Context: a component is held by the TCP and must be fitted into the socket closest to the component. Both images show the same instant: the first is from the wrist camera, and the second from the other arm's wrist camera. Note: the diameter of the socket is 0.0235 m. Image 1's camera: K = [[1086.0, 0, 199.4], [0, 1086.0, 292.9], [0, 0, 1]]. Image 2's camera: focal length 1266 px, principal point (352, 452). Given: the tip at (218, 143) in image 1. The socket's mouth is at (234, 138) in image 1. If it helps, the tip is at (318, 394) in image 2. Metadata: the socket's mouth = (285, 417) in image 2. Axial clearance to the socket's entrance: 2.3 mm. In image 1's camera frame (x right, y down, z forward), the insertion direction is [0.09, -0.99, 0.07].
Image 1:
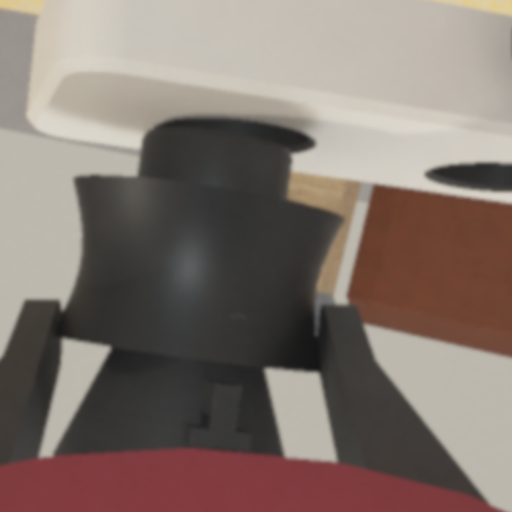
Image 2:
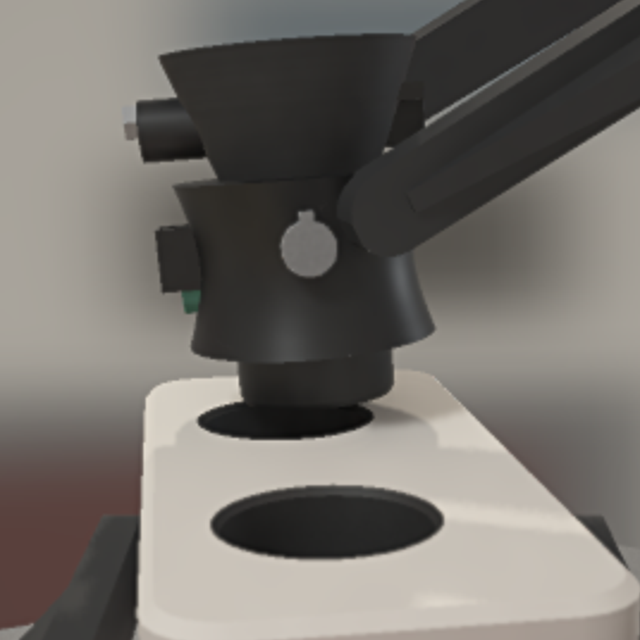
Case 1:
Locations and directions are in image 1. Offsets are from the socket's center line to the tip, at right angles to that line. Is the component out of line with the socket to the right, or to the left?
left
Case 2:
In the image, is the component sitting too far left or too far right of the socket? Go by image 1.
Left
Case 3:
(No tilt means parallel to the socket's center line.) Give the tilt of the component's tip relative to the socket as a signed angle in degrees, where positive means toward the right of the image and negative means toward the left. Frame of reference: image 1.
+3°
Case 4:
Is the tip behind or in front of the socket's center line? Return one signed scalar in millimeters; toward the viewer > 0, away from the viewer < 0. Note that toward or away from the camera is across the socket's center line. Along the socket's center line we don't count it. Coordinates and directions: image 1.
6.1
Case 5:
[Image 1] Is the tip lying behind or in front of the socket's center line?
in front
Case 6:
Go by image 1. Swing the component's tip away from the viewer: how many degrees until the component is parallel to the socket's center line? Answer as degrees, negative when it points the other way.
3
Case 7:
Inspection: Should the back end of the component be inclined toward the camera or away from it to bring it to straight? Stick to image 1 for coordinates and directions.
The back end should be inclined 3° toward the camera.
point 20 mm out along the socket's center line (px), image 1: (222, 265)
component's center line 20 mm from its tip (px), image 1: (199, 275)
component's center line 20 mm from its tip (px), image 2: (306, 258)
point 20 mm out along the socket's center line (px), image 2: (281, 279)
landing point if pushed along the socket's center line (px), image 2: (318, 409)
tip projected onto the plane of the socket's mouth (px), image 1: (219, 127)
